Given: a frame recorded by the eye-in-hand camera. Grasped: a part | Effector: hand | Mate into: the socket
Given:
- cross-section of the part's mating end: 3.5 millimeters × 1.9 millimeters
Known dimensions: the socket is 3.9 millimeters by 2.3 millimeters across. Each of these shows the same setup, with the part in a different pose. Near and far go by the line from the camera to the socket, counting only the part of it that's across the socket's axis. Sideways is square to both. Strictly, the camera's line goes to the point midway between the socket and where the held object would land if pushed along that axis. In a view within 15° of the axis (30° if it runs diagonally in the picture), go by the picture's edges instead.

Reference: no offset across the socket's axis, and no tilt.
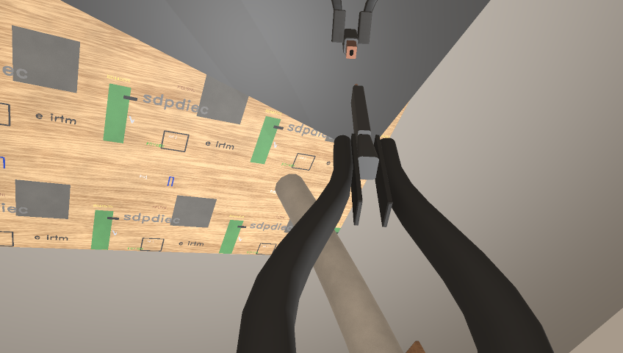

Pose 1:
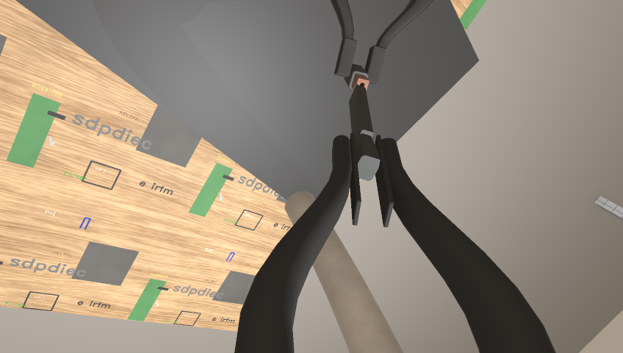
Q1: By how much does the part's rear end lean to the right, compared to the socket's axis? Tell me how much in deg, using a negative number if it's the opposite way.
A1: -10

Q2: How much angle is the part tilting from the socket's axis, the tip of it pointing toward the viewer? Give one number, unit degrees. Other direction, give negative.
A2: 6

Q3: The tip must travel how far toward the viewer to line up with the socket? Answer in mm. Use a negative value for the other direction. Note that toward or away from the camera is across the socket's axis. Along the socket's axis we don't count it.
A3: -2

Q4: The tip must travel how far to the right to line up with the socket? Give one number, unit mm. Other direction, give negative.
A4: 2

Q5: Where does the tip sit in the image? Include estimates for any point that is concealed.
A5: [356, 86]

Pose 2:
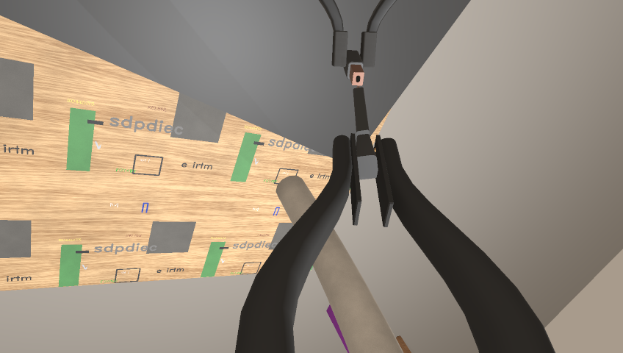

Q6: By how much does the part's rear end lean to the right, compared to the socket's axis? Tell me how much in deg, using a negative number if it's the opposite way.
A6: -6

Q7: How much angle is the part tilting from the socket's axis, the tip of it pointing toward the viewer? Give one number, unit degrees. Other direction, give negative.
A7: -4

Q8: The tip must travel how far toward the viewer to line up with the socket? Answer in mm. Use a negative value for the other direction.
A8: -2

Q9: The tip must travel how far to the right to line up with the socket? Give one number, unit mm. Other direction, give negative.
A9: 2

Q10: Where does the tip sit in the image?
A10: [358, 89]
